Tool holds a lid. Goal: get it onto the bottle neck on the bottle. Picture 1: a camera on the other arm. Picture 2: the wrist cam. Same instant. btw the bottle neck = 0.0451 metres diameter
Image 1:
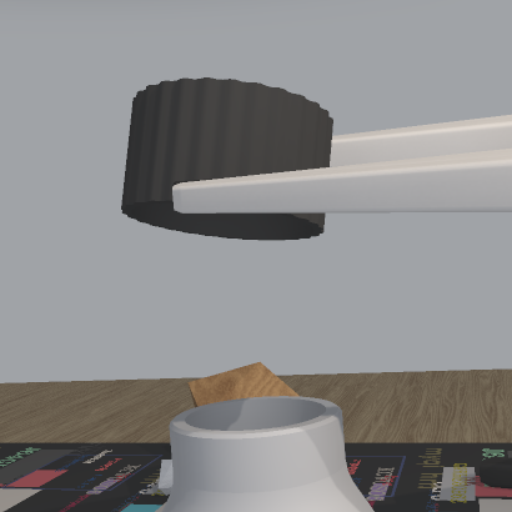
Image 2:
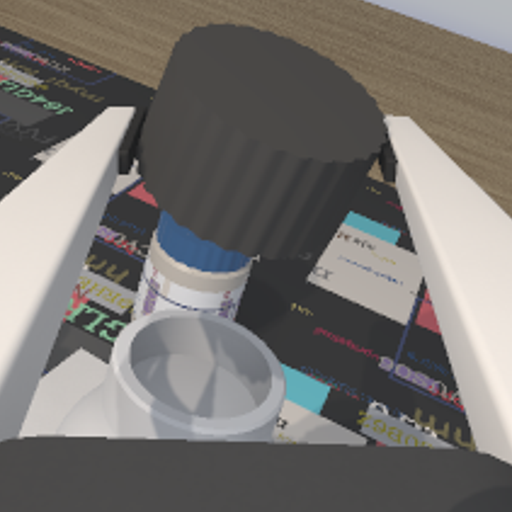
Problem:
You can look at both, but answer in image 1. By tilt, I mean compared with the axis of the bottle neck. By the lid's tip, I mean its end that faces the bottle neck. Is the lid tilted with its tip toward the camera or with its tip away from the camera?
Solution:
It's tilted 7° with its tip toward the camera.

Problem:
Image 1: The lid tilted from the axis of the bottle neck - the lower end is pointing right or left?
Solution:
Left

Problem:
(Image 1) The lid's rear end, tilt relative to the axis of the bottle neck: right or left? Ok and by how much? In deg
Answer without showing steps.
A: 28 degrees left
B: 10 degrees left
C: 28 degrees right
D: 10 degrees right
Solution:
D

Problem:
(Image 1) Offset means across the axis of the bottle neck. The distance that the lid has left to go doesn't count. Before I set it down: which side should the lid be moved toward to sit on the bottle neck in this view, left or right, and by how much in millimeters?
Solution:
Right, 4.4 millimeters

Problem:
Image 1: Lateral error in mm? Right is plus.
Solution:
-4.4 mm

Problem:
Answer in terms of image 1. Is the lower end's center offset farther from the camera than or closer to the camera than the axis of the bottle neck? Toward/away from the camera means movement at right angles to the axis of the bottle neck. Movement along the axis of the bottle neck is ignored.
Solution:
Closer

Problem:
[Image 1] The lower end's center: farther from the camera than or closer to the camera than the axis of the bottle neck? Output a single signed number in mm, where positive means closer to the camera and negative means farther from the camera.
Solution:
4.2
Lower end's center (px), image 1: (223, 222)
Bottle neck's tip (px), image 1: (255, 413)
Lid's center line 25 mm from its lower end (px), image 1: (232, 125)
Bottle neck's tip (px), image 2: (201, 363)
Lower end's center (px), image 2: (238, 180)
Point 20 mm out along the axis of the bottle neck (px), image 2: (222, 298)
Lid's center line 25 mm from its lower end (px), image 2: (279, 95)
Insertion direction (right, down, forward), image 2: [-0.27, 0.90, 0.34]
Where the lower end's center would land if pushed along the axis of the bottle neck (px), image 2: (187, 348)
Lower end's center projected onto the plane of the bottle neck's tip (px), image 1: (238, 418)

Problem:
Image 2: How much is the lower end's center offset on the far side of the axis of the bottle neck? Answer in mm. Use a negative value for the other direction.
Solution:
4.0

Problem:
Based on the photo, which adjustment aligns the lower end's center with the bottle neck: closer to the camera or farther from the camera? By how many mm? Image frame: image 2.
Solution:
Closer, 4.0 mm
